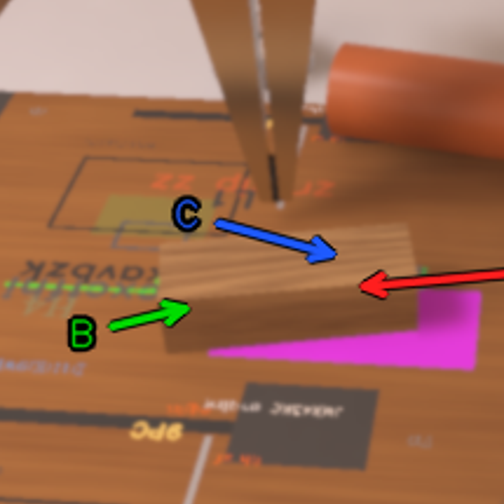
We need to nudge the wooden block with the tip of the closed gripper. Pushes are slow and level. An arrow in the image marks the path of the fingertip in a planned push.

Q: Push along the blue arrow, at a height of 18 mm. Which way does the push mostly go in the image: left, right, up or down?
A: right

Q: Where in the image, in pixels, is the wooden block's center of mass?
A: (289, 287)

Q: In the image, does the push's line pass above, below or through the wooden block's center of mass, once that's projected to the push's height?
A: Above it

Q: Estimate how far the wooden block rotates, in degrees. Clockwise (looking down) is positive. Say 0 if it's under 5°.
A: 11
